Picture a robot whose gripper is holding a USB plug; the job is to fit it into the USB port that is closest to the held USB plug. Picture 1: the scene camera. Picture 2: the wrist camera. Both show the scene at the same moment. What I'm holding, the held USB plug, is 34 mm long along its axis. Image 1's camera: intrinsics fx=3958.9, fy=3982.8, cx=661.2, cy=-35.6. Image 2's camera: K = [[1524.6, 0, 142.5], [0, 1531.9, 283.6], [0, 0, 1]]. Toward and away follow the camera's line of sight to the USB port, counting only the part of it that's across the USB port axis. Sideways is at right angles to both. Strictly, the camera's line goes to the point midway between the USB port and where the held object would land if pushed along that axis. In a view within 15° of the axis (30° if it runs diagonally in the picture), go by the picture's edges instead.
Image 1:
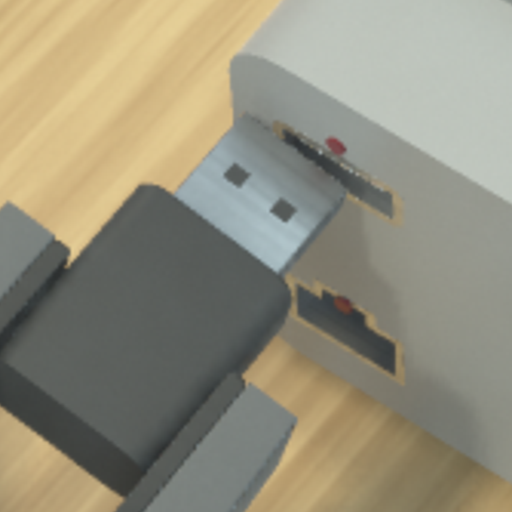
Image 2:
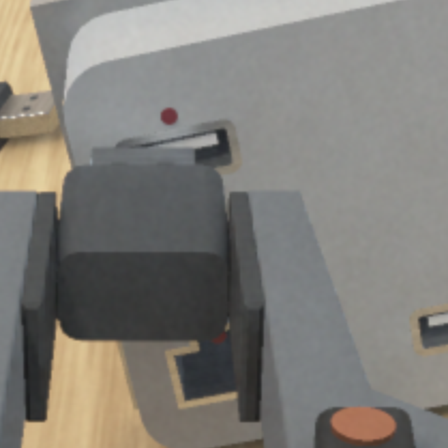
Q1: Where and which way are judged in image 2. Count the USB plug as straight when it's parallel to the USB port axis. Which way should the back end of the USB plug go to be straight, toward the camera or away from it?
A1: Away from the camera, by 2°.
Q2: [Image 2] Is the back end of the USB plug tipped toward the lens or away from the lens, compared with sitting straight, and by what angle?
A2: Toward the lens, 2°
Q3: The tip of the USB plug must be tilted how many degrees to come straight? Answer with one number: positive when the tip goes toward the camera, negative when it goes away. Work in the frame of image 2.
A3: +2°
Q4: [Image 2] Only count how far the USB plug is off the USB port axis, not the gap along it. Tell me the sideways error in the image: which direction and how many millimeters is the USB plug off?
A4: Left, 4.1 mm
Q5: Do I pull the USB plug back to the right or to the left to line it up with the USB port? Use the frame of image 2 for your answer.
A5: right
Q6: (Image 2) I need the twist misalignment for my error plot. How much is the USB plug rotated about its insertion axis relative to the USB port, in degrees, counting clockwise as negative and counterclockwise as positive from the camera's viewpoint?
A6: -12°
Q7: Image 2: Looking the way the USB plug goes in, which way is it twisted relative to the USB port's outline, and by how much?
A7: Clockwise, 12°
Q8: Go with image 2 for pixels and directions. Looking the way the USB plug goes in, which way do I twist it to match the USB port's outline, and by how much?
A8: Counterclockwise, 12°
